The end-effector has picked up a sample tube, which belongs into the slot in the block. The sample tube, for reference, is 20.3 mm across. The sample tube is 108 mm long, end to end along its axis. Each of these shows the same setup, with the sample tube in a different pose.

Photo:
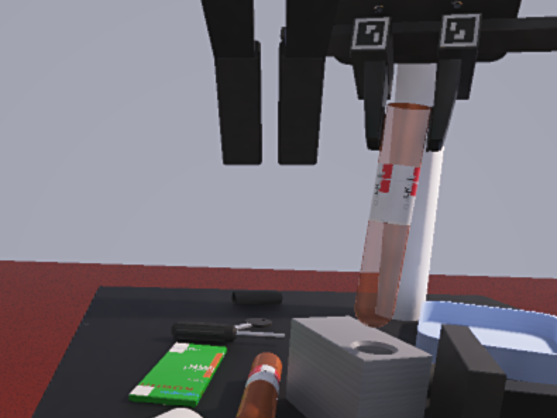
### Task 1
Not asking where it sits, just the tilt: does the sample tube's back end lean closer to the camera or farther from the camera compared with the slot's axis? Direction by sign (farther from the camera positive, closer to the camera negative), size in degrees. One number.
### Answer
0
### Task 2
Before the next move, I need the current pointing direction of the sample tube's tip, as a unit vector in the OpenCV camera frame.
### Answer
[-0.11, 0.96, 0.27]
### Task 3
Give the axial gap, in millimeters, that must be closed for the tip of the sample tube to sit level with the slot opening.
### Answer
11 mm

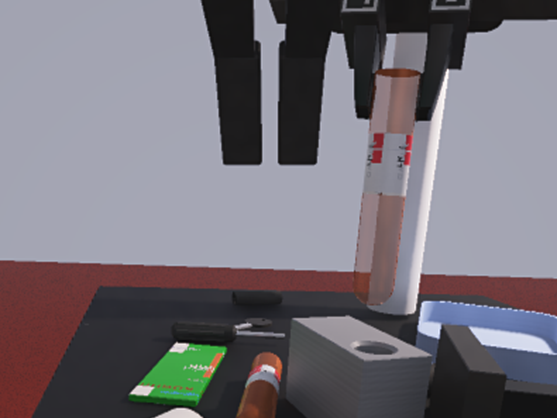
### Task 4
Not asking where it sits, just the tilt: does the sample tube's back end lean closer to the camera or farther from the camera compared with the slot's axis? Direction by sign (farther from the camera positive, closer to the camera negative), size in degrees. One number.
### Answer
0
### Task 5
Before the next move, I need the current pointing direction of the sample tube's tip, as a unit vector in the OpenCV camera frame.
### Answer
[-0.06, 0.97, 0.25]
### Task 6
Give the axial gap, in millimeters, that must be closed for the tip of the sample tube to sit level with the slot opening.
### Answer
24 mm

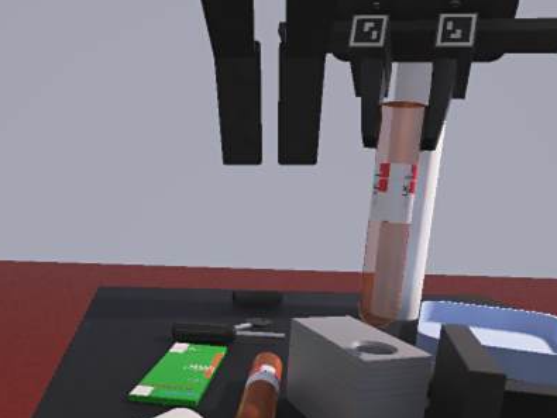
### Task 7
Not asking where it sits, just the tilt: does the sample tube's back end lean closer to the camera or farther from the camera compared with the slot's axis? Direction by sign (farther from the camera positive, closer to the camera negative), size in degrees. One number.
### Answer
0
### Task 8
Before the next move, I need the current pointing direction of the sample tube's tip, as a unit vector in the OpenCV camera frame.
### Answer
[-0.07, 0.97, 0.25]
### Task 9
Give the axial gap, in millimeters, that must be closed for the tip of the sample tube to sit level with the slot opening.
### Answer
11 mm

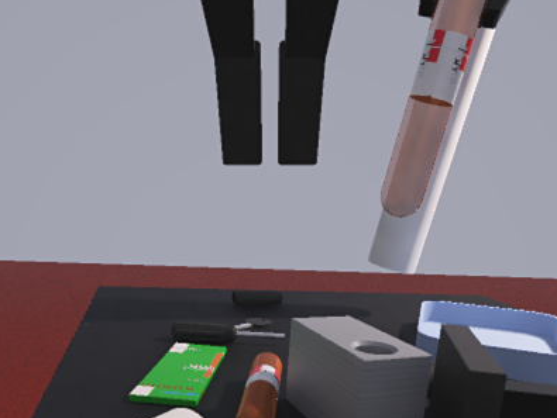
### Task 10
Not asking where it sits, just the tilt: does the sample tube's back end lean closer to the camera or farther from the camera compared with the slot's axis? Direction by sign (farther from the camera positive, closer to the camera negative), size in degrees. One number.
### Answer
-1
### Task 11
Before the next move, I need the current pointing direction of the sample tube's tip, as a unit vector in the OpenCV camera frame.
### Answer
[-0.23, 0.93, 0.29]
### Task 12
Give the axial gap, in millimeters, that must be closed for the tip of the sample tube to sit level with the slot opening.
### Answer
68 mm

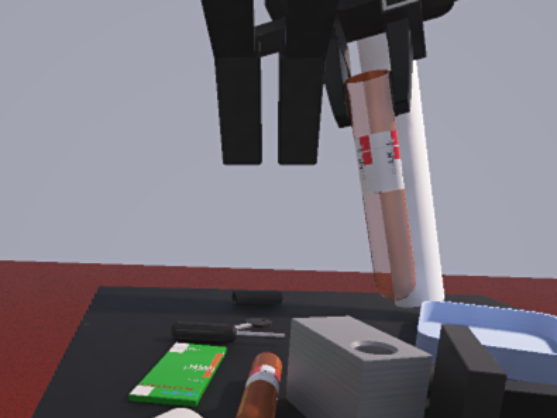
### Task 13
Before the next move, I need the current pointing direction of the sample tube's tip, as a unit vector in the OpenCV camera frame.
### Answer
[0.18, 0.96, 0.20]
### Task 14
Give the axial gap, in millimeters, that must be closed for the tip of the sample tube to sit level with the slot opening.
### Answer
26 mm

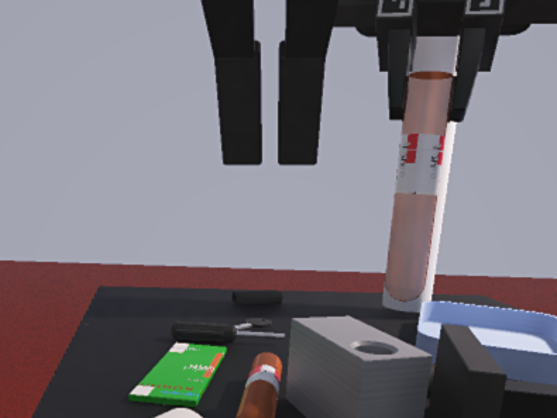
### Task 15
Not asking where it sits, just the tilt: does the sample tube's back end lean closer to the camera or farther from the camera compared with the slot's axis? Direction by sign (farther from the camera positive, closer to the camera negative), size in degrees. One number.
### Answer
0
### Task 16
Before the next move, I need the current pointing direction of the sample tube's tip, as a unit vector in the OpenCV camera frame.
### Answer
[-0.06, 0.97, 0.25]
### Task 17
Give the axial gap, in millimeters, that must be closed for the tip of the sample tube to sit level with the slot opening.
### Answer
25 mm

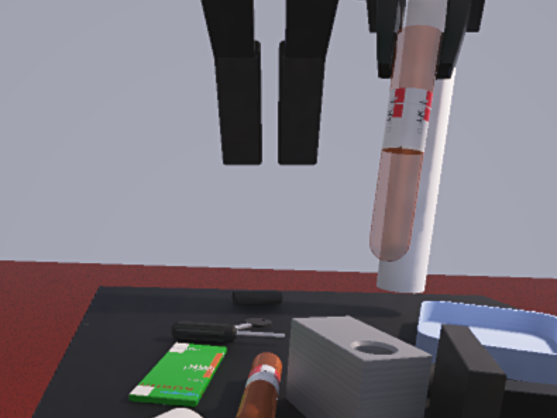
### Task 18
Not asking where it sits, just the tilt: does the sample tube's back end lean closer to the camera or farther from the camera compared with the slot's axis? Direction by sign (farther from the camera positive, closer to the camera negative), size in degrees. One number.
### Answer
4
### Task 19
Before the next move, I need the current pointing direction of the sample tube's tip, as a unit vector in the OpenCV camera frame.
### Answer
[-0.10, 0.98, 0.19]
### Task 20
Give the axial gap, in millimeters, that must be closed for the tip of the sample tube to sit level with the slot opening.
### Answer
45 mm

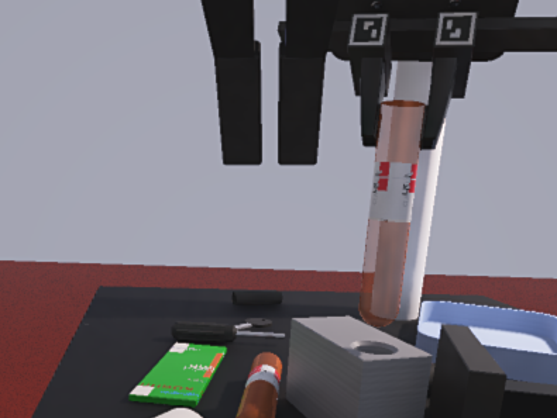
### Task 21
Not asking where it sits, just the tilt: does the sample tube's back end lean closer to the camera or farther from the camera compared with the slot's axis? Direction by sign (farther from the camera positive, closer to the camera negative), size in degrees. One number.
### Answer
0
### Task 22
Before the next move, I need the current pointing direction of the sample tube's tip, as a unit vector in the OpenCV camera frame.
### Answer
[-0.06, 0.97, 0.25]
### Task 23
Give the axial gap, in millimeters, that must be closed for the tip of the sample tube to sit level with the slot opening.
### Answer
12 mm
